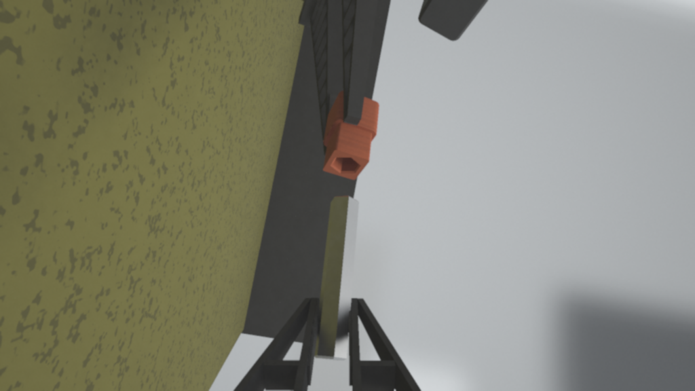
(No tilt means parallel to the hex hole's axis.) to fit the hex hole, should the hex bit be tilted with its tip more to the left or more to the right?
right
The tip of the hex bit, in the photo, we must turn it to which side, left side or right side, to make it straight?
right
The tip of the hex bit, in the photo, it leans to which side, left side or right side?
left
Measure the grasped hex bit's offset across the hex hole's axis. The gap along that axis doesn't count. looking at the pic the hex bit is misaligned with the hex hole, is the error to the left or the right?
to the right
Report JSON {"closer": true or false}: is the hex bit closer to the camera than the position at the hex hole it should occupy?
{"closer": true}
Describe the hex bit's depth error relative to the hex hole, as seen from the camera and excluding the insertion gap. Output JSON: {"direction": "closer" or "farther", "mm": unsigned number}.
{"direction": "closer", "mm": 7.4}
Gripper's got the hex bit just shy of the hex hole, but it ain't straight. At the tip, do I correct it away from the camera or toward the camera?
Away
